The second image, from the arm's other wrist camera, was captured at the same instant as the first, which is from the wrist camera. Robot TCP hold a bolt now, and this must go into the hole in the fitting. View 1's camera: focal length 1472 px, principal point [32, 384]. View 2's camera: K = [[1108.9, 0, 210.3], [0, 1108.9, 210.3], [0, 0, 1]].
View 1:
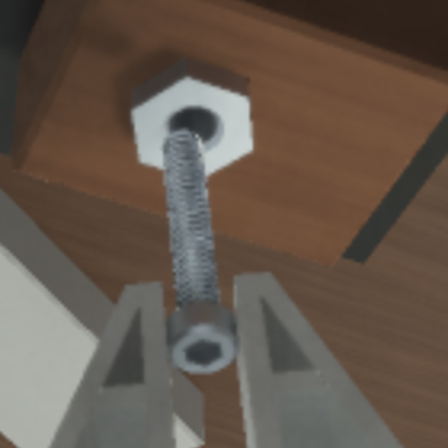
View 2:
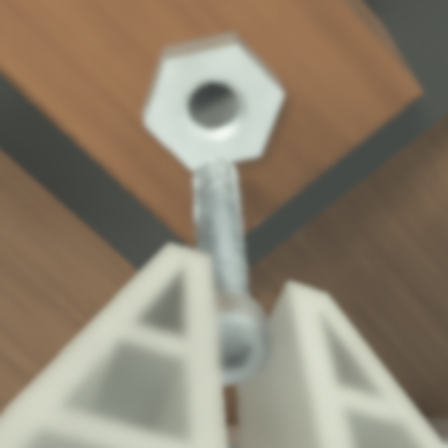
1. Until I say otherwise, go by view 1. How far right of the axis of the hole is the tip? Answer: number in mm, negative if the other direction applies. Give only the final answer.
-1.2
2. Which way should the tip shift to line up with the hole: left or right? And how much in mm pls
right, 1.2 mm
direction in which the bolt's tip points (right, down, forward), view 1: [0.00, -0.75, 0.66]
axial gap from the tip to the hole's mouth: 6.3 mm
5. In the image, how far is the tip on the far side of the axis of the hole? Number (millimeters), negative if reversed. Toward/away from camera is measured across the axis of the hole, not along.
-3.7
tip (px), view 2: [215, 175]
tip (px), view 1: [181, 143]
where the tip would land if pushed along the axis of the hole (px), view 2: [210, 145]
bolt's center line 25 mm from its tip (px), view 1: [200, 327]
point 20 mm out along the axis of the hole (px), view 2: [232, 211]
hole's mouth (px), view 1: [192, 130]
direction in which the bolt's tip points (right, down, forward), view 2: [-0.03, -0.48, 0.88]
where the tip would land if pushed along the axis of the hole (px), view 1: [180, 103]
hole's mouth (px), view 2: [214, 109]
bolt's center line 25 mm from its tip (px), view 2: [225, 328]
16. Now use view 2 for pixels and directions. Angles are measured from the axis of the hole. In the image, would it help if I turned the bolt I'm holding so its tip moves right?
No
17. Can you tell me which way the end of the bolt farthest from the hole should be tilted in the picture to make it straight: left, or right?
Right
